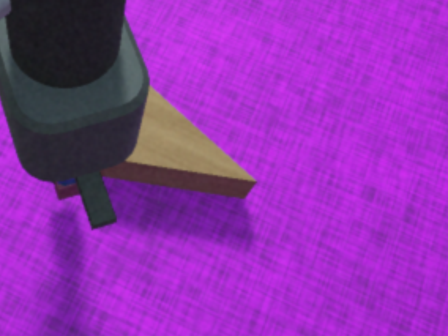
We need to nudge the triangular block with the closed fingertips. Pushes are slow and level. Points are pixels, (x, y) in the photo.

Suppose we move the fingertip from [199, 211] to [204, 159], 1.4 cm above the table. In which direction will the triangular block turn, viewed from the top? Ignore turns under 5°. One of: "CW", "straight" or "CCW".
CCW
